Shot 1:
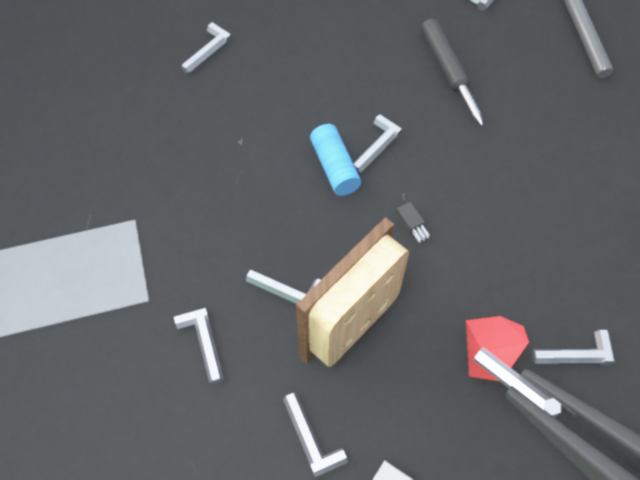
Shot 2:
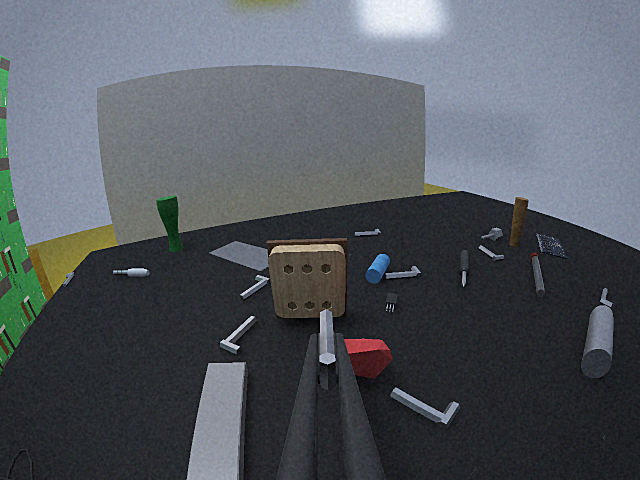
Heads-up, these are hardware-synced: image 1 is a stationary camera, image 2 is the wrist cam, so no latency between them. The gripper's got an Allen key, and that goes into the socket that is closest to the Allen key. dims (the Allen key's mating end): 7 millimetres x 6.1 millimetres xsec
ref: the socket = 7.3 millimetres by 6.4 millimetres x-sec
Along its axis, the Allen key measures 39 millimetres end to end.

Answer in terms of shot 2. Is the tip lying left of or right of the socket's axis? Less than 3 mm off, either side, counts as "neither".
neither
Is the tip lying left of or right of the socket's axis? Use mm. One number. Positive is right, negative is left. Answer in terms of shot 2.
-1
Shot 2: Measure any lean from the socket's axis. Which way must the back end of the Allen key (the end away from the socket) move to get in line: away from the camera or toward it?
Away from the camera
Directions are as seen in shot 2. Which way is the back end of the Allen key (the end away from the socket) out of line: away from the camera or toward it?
Toward it
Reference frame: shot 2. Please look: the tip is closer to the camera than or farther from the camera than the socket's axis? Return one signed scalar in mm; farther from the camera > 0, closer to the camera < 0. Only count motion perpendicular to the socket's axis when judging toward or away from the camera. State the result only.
0
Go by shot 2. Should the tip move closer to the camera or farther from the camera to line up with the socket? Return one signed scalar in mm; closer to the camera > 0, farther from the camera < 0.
0
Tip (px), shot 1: [477, 353]
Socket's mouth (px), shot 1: [388, 279]
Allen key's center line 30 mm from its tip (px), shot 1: [539, 400]
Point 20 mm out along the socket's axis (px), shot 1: [423, 307]
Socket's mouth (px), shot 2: [325, 268]
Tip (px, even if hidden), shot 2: [326, 314]
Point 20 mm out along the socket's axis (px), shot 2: [326, 284]
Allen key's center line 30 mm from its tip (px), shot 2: [327, 355]
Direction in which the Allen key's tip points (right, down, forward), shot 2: [0.00, -0.31, 0.95]
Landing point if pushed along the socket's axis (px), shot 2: [325, 269]
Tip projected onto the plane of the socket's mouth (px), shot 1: [387, 280]
